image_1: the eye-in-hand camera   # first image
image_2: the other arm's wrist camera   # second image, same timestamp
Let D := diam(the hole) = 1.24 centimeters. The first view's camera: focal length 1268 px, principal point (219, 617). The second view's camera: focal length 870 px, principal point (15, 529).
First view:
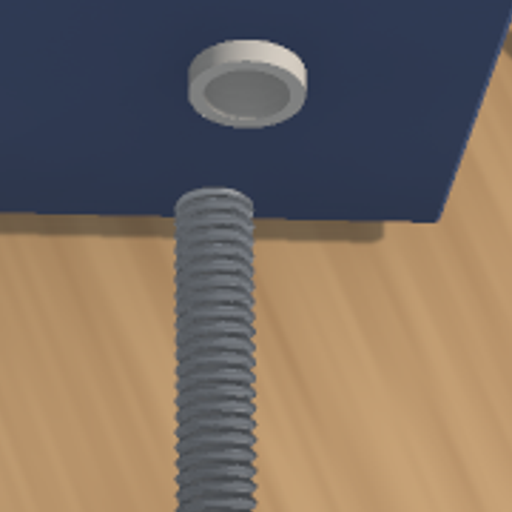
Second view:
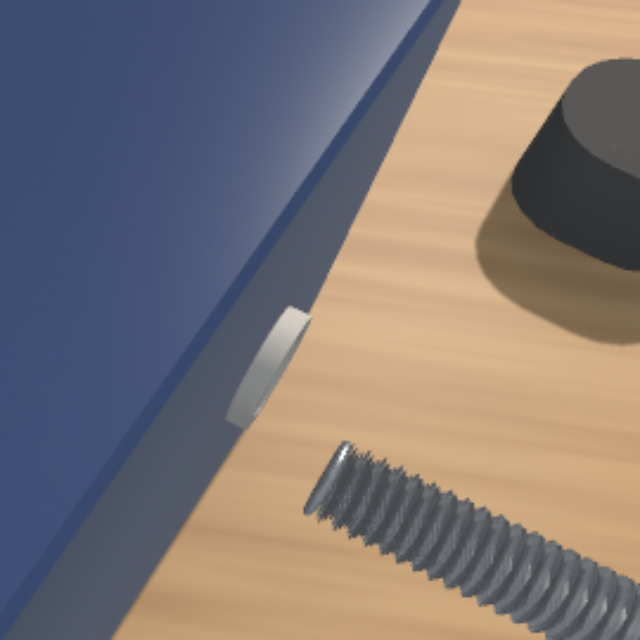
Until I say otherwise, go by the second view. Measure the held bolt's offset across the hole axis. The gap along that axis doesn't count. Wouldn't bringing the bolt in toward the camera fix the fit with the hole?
Yes

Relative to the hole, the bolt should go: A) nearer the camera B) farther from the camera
A

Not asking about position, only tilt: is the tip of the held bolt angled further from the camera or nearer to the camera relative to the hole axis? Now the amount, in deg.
nearer, 1°

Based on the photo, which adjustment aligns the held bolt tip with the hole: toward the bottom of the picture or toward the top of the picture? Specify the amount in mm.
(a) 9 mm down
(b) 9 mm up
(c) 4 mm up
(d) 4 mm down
b

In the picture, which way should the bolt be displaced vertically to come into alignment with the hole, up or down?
Up

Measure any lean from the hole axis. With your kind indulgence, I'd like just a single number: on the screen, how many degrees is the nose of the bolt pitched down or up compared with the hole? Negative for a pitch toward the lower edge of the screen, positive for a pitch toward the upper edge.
-2°

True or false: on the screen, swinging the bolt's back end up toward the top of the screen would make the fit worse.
True

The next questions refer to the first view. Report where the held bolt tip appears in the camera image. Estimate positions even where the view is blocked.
(213, 205)

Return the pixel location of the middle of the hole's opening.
(246, 95)

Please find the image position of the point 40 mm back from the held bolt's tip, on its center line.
(216, 468)

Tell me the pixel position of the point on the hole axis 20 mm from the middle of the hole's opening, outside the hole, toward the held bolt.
(243, 228)

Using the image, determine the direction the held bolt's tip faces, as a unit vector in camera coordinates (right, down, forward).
[-0.01, -0.99, 0.17]

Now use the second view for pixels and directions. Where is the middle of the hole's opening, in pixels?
(278, 374)

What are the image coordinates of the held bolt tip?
(322, 476)

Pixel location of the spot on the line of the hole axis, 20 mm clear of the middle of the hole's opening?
(420, 447)

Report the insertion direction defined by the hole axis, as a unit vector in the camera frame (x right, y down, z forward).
[-0.84, -0.50, 0.22]

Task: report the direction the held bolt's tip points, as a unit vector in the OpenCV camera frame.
[-0.85, -0.48, 0.21]

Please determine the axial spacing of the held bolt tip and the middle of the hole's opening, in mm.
12 mm

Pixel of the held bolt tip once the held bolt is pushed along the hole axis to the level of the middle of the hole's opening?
(245, 435)

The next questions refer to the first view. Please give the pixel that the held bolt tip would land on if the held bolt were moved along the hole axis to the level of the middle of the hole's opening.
(215, 131)
